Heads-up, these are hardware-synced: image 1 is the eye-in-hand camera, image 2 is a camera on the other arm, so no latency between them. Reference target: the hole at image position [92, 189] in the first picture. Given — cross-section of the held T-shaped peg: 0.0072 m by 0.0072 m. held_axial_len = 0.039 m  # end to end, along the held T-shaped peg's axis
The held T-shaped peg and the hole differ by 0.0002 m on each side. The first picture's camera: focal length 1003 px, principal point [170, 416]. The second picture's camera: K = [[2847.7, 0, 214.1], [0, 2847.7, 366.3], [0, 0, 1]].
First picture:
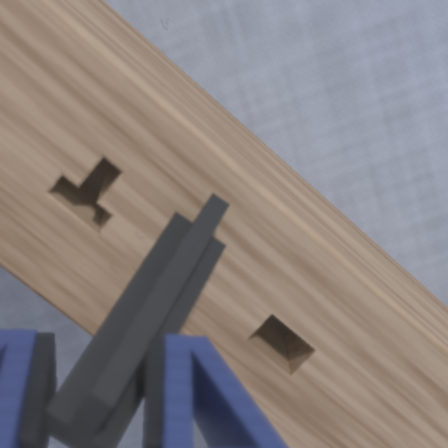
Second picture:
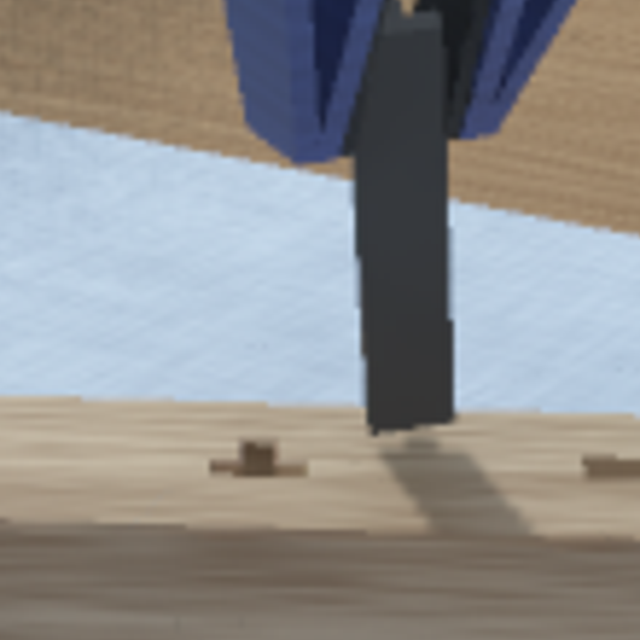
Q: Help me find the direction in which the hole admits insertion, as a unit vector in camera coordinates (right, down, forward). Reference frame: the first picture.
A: [0.02, -0.46, 0.89]
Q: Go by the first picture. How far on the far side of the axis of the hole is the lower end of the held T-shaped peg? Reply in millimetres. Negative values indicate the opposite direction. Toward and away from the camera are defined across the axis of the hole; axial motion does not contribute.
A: 0.7
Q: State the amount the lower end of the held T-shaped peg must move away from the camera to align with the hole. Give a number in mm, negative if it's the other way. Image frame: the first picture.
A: -0.7
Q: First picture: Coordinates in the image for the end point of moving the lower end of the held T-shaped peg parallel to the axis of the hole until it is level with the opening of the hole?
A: [206, 214]
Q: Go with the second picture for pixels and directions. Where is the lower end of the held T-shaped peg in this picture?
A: [404, 402]
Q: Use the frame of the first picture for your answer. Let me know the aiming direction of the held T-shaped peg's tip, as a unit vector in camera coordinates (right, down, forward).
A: [0.30, -0.60, 0.74]
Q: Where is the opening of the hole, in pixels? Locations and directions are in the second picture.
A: [259, 457]
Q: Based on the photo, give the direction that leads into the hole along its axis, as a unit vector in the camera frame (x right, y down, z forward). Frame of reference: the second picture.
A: [-0.02, 0.94, 0.35]
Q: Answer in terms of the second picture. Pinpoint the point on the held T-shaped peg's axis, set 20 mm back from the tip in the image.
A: [396, 211]
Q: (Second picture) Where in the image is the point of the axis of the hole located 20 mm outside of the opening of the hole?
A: [266, 227]
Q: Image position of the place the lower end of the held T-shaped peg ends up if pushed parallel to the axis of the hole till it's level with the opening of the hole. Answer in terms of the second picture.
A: [403, 432]
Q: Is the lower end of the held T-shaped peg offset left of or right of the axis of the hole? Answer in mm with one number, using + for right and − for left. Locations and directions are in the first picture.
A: 13.8
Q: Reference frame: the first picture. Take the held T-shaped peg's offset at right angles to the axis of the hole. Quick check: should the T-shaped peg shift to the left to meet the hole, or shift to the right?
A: It should shift to the left.
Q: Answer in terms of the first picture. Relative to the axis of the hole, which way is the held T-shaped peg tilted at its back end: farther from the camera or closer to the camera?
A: farther
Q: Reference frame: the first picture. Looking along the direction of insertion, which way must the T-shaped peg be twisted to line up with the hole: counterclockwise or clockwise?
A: clockwise
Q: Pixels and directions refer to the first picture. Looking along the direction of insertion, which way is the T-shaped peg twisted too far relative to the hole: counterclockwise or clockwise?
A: counterclockwise
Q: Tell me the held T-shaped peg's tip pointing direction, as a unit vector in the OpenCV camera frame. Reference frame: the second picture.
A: [0.08, 0.77, 0.63]
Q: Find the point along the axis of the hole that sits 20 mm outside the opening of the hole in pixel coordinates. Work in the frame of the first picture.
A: [74, 242]
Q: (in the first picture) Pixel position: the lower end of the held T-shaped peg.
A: [206, 220]
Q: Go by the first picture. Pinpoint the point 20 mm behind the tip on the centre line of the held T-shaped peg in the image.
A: [152, 310]
